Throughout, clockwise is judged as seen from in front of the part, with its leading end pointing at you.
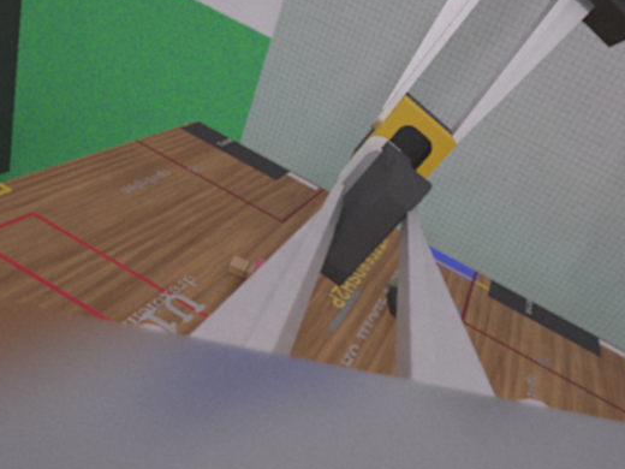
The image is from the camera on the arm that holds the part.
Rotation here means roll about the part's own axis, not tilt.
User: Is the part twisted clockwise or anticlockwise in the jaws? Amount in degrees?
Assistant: anticlockwise, 29 degrees
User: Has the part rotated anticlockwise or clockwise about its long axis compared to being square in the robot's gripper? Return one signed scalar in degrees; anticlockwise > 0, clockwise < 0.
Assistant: 29
